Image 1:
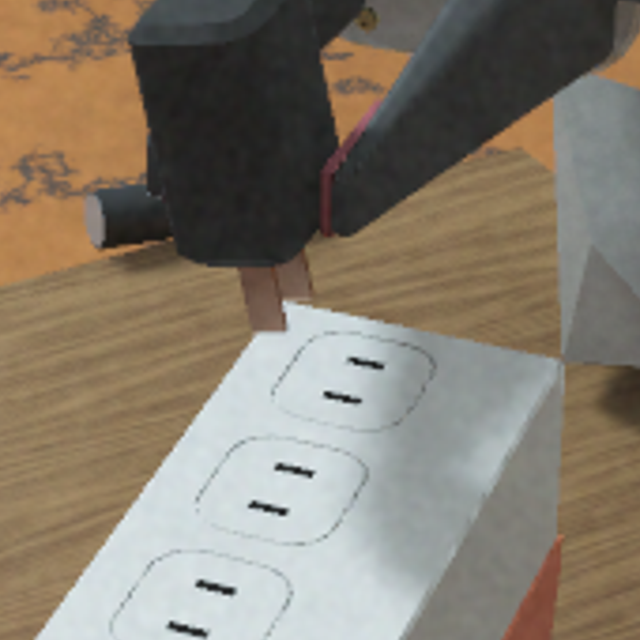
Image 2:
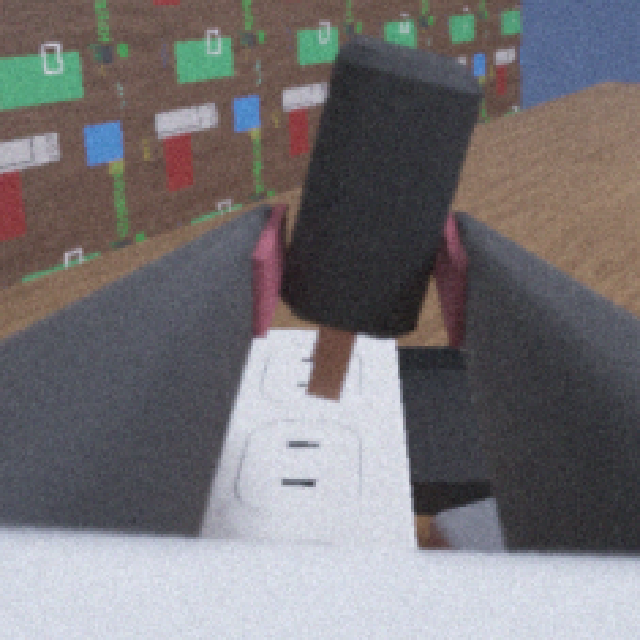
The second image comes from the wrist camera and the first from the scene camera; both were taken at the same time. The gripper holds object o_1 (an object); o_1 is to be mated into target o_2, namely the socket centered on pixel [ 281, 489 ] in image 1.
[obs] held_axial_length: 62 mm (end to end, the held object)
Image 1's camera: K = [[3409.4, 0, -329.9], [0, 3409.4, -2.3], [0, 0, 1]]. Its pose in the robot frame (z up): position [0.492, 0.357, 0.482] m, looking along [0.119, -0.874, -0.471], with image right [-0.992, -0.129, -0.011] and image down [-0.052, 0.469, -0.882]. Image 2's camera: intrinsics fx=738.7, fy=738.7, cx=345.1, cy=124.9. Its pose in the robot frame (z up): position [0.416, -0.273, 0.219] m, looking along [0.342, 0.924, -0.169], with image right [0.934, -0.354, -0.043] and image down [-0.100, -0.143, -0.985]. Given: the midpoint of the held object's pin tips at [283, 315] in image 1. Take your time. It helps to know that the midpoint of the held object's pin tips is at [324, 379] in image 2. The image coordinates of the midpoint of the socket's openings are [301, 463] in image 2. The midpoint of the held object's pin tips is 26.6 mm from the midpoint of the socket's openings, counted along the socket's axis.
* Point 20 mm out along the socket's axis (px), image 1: [282, 392]
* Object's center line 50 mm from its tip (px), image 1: [227, 55]
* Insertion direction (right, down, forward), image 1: [0.07, 0.90, 0.44]
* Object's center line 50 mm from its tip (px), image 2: [393, 118]
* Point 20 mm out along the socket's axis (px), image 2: [302, 373]
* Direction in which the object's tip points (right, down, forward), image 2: [-0.24, 0.95, 0.18]
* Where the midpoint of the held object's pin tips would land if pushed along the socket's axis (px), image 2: [321, 509]
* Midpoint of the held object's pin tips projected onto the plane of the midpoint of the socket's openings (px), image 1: [282, 442]
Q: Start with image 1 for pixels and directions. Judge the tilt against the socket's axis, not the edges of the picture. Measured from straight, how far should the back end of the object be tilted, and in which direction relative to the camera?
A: 5.1°, toward the camera
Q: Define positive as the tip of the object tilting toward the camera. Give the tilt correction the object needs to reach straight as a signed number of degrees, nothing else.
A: -5.1
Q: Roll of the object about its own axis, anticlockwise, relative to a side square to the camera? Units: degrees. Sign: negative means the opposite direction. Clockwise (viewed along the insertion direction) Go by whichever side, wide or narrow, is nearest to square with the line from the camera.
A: -26.7
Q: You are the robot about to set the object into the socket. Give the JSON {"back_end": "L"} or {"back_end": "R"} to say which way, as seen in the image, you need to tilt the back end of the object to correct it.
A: {"back_end": "R"}
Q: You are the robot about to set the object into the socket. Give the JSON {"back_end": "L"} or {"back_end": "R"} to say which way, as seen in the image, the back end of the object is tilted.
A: {"back_end": "L"}
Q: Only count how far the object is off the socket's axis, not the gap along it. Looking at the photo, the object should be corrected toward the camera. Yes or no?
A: Yes
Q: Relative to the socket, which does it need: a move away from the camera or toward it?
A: toward
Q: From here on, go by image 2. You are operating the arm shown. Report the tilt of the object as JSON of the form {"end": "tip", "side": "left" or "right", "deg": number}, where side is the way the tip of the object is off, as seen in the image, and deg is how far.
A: {"end": "tip", "side": "left", "deg": 12.4}
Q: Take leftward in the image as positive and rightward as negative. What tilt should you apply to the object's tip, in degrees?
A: -12.4°
